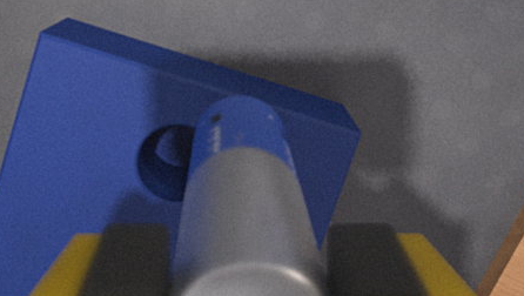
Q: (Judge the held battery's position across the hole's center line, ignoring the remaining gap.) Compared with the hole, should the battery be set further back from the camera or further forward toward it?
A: Further back
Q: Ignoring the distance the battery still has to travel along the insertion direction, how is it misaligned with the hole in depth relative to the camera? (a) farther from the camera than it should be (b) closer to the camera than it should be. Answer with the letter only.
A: b
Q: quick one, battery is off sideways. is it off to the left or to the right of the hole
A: to the right
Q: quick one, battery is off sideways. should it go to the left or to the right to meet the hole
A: to the left
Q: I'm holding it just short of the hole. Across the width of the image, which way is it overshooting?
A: To the right.
